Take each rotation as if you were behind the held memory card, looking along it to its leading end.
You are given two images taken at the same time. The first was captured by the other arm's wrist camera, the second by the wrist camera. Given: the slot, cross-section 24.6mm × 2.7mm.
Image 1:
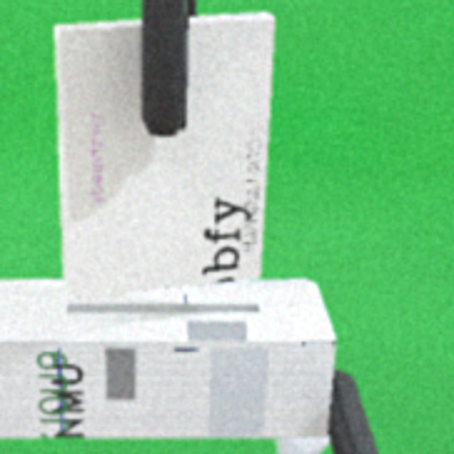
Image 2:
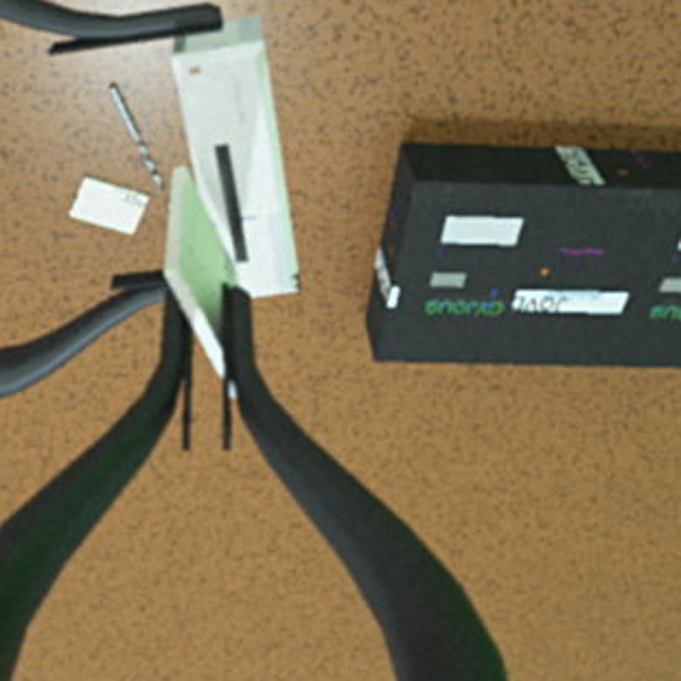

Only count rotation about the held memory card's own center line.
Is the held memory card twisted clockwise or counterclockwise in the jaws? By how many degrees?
Counterclockwise, 24°
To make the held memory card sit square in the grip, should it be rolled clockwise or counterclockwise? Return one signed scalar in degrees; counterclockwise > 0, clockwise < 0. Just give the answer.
-24
